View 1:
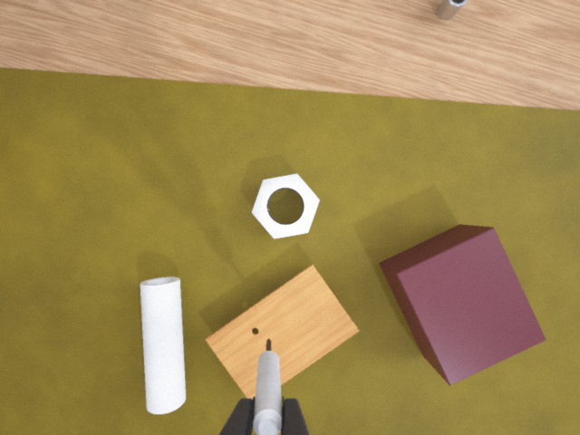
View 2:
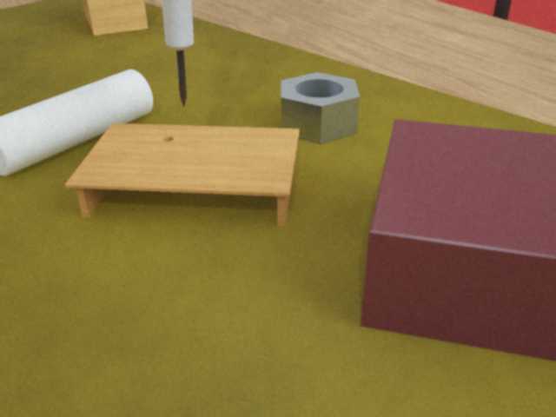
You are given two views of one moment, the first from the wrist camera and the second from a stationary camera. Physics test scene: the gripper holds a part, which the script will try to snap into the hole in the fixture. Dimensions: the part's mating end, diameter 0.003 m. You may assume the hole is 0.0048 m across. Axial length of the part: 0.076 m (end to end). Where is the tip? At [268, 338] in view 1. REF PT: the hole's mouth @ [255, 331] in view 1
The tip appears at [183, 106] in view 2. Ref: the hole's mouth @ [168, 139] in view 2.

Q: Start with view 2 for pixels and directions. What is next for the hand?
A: Swing the part's tail end 2° left and 3° away from the camera, pivoting on its tip. Move the part 8 mm left and 7 mm away from the camera. Then push it straight in.
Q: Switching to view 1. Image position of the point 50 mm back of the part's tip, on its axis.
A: [268, 386]
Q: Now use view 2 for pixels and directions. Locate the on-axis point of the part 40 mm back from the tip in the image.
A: [177, 8]
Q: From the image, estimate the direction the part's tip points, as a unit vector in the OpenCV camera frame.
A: [-0.04, 0.80, 0.59]
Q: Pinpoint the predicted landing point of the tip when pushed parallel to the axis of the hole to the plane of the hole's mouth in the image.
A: [188, 144]
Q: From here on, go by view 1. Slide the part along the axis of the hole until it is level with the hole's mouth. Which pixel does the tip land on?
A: [270, 327]
